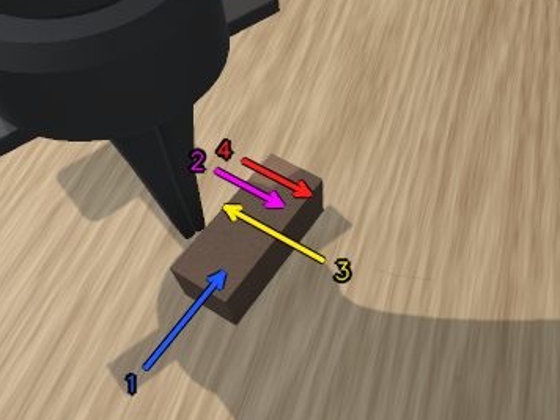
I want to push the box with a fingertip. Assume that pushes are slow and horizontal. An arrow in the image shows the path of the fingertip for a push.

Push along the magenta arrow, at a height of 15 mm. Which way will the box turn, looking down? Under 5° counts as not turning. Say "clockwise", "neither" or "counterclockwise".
clockwise
